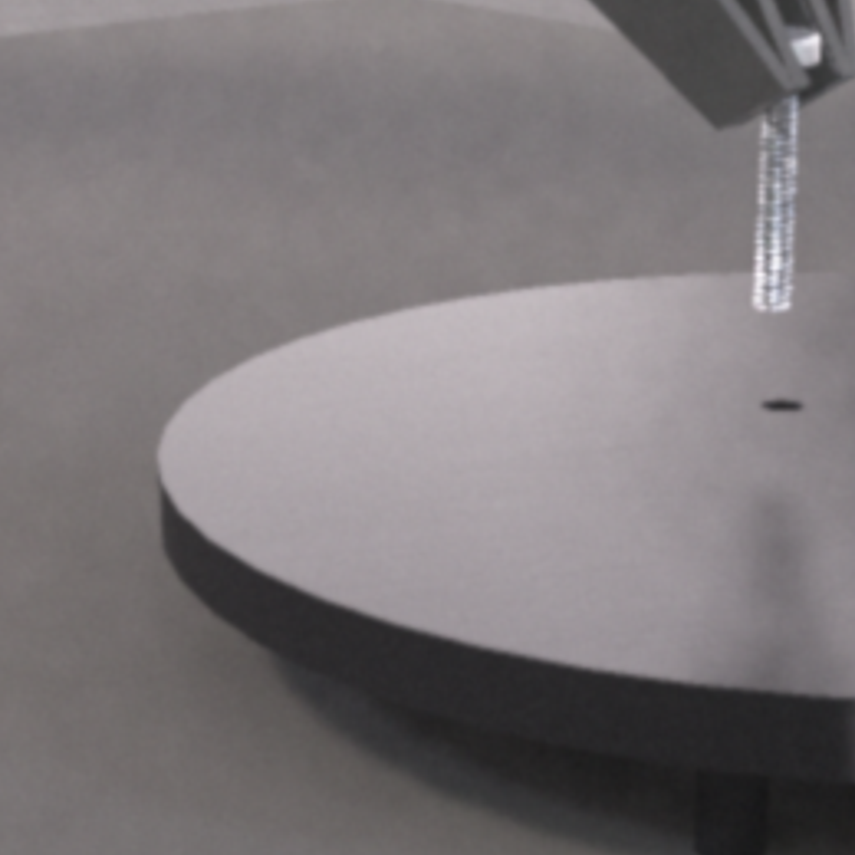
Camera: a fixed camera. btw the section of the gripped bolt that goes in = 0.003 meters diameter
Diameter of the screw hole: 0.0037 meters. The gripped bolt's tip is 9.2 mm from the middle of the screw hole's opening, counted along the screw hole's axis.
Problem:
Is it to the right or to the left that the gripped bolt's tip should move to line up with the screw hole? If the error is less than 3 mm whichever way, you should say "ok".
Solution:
ok
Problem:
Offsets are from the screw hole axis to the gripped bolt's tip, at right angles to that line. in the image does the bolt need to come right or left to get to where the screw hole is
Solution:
right
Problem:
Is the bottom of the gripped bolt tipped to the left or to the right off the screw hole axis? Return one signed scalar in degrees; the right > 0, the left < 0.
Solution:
-1
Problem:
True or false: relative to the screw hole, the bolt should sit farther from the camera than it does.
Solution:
True
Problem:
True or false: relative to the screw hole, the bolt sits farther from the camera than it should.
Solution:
False
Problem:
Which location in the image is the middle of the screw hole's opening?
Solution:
(782, 405)
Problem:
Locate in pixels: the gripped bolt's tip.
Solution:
(772, 307)
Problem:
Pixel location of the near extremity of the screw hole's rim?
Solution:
(782, 411)
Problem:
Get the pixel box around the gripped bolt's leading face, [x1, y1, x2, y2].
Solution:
[754, 301, 789, 312]
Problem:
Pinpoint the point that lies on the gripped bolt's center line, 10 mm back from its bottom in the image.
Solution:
(777, 194)
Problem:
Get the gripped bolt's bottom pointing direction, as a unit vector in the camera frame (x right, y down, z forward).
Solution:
[0.03, 0.92, 0.40]
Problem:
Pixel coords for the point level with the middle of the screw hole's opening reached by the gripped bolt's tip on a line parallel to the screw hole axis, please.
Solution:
(768, 410)
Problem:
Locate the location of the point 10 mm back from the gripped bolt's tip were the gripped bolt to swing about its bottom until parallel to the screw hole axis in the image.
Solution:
(776, 191)
